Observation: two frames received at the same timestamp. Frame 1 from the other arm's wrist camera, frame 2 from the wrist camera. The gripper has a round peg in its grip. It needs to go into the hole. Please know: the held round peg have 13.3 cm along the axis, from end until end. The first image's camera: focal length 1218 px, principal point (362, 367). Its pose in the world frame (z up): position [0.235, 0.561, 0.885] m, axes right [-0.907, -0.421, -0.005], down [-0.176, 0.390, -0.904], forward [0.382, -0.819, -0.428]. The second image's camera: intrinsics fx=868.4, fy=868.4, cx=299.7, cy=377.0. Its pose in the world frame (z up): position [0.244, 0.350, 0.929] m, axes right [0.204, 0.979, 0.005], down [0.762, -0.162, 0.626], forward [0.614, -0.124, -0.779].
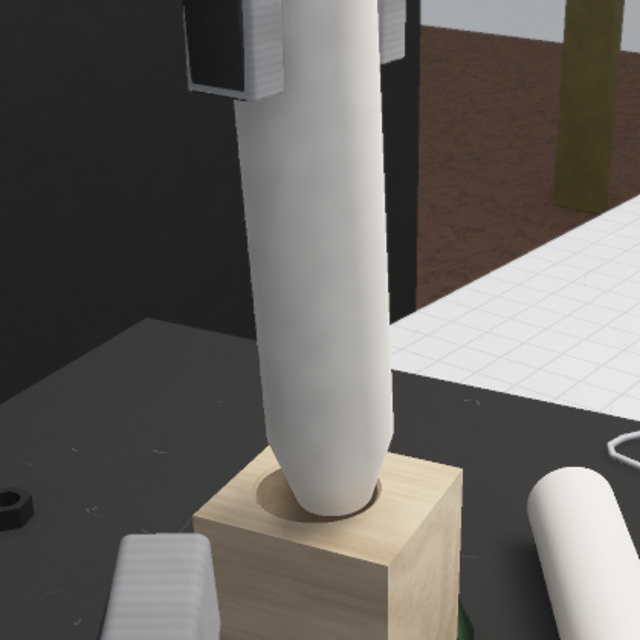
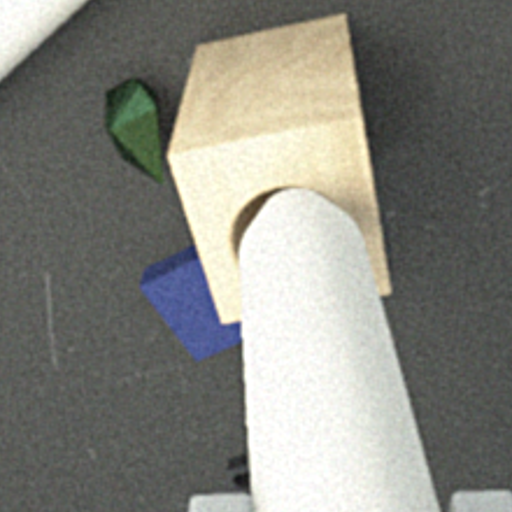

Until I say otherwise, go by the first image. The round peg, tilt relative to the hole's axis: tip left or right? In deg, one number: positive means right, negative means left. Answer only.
2.4
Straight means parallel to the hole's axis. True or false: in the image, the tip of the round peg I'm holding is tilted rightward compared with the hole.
True
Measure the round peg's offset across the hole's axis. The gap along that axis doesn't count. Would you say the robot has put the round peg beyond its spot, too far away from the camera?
No
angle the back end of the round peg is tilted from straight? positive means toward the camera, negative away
+3.7°
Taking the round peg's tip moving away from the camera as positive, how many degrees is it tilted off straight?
3.7°
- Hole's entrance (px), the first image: (317, 488)
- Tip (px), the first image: (334, 493)
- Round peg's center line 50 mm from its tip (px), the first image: (322, 313)
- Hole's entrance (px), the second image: (289, 241)
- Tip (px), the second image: (296, 221)
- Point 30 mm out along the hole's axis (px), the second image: (288, 305)
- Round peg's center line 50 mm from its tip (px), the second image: (315, 332)
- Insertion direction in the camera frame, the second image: [0.00, -0.63, 0.78]
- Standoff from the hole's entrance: 1.8 mm
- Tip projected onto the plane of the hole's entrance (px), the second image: (296, 217)
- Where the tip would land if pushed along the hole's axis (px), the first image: (334, 500)
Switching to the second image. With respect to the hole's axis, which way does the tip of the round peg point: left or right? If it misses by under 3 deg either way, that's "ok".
Left
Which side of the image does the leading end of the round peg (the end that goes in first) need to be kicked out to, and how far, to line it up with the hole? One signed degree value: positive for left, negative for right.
-4.4°
